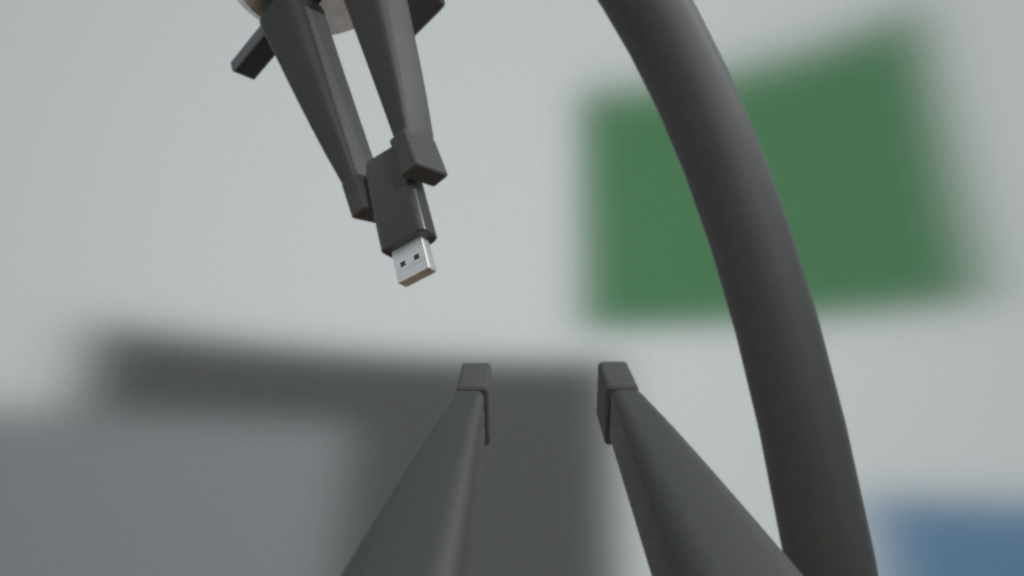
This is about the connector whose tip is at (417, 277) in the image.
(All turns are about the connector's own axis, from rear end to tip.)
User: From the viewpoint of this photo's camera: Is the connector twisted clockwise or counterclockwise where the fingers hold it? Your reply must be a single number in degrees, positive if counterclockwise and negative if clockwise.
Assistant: -12
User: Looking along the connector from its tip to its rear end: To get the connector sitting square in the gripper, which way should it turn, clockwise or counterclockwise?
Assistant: Counterclockwise
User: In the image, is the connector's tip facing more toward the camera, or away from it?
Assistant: Toward
